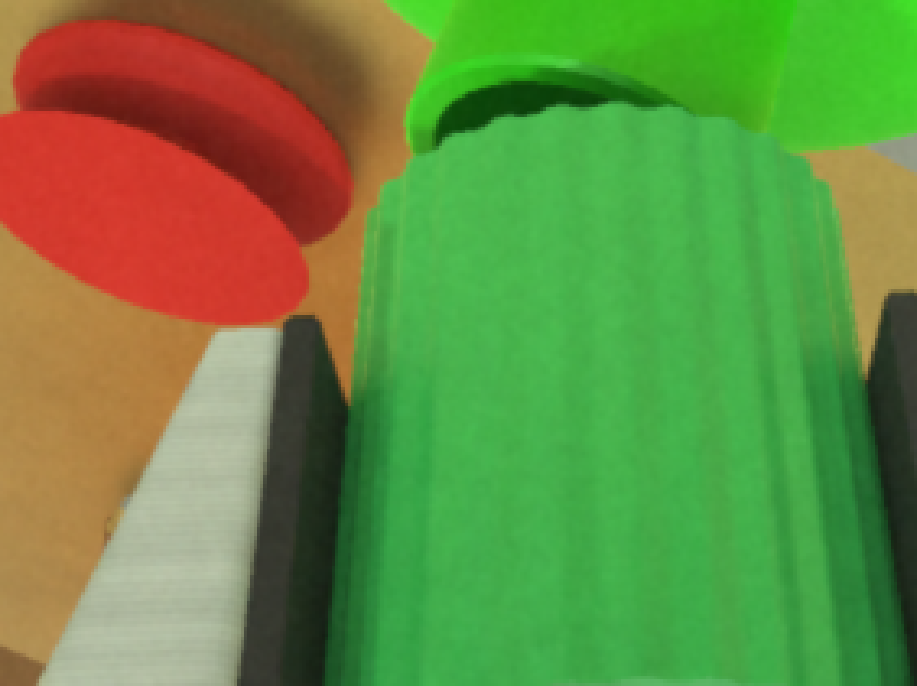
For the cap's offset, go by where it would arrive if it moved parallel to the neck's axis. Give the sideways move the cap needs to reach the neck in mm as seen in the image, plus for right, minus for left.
-2.8 mm
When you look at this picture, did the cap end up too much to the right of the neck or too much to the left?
right
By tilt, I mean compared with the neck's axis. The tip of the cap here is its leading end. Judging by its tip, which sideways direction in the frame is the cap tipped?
Left
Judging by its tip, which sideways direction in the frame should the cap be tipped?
Right
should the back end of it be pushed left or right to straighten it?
left
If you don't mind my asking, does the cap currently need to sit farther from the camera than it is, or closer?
farther
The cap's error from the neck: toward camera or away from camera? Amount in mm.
Toward camera, 0.7 mm.
